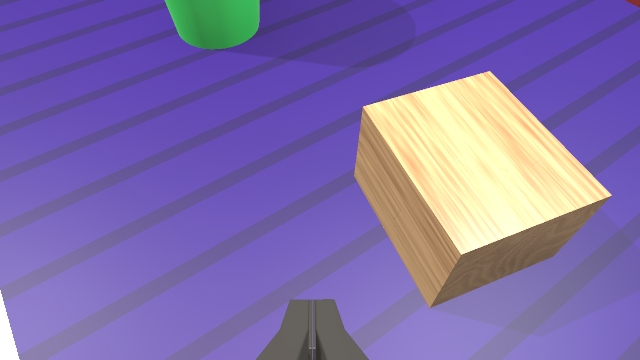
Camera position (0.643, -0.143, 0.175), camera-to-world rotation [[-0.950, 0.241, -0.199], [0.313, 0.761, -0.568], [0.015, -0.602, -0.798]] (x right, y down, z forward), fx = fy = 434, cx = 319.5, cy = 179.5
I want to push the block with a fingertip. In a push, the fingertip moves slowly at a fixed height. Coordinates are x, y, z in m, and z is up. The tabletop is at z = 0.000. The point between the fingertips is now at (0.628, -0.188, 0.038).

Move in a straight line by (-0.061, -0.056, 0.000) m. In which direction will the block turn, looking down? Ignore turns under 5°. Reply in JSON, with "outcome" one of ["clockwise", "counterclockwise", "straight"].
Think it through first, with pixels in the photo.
The push goes from (312, 321) to (410, 149).
In the photo, it goes mostly up.
The center of mass is at (461, 184). Projected to the push's height, it's at (470, 163).
The push's line passes left of the center of mass.
Pushing up, left of the center of mass, turns it clockwise.
Answer: {"outcome": "clockwise"}
